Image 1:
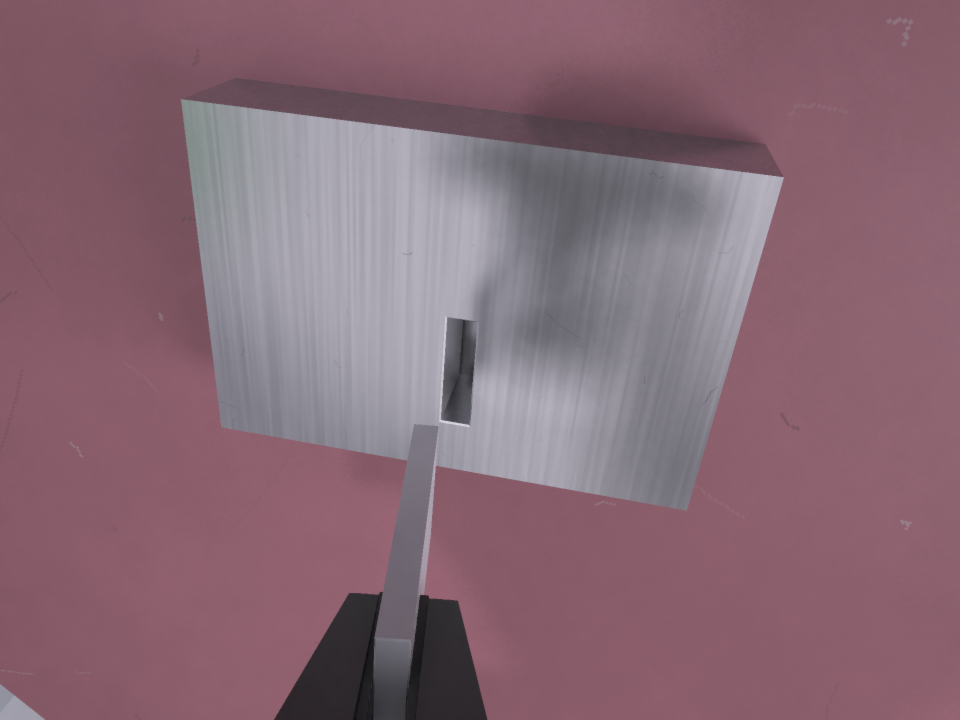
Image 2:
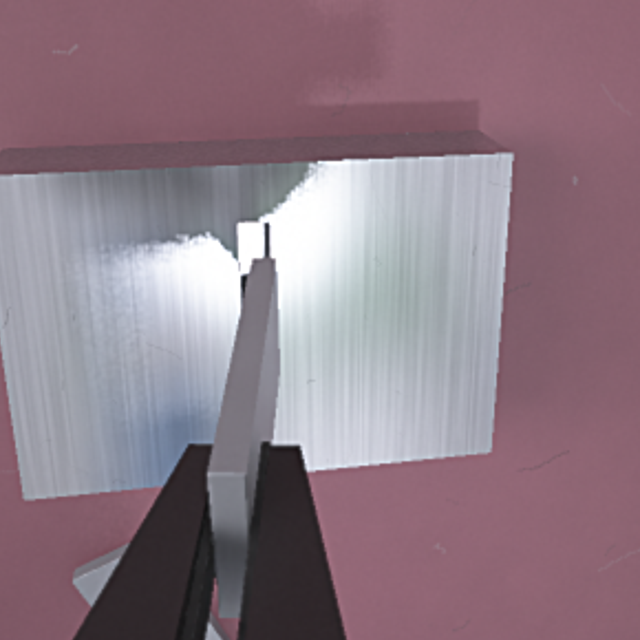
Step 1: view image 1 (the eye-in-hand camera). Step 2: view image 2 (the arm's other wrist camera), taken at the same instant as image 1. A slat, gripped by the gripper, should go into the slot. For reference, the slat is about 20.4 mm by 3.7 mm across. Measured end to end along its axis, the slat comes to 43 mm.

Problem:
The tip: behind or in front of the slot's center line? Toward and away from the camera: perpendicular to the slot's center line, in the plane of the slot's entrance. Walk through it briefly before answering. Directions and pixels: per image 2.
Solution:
Image 2: tip at [266, 314], slot at [255, 280]
Image 1: tip at [422, 480], slot at [458, 374]
Let g be the gap along the axis, d the offset away from image 2's camera, and s the offset to the right in image 2
s ≈ 0.8 mm
In image 2 it looks 5.5 mm out along the axis: 0.41 g + 0.91 d - 0.01 s = 5.5
In image 1 it looks 17.7 mm out along the axis: 0.55 g - 0.77 d + 0.31 s = 17.7
Solving: g = 24.7 mm, d = -5.1 mm
=> In front
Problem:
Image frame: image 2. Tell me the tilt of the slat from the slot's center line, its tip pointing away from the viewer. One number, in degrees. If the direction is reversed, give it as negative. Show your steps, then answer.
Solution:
If it were straight, the slat would be seen about 27° from end-on
It's seen about 33° from end-on
Its rear end leans 33 - 27 = 6° away from the viewer, so its tip points toward the viewer
=> -6
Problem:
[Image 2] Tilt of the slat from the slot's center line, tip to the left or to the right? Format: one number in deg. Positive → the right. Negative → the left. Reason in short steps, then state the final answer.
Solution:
Tip at [266, 314]
30 mm back along its center line: [245, 455]
If it were straight, that would be at [286, 430]
The difference has a component of 44.6 px to the left
At about 8.64 px/mm, that's 44.6 / 8.64 = 5.2 mm
Its rear end leans asin(5.2 / 30) = 10° that way, so its tip points to the right
=> 10
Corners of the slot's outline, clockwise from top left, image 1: [446, 318], [477, 323], [468, 425], [440, 420]
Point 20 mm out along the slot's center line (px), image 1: [432, 438]
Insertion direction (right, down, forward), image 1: [0.18, -0.50, 0.85]
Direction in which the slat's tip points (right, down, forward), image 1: [0.01, -0.42, 0.91]
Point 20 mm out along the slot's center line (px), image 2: [263, 330]
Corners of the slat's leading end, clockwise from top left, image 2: [251, 256], [277, 256], [280, 369], [256, 369]
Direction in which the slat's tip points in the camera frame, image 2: [0.01, -0.42, 0.91]
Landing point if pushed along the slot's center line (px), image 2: [256, 254]
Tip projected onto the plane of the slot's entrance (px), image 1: [455, 396]
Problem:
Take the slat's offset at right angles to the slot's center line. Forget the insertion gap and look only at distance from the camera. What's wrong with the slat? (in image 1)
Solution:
Too far from the camera.
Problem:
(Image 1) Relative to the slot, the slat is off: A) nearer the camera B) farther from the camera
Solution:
B
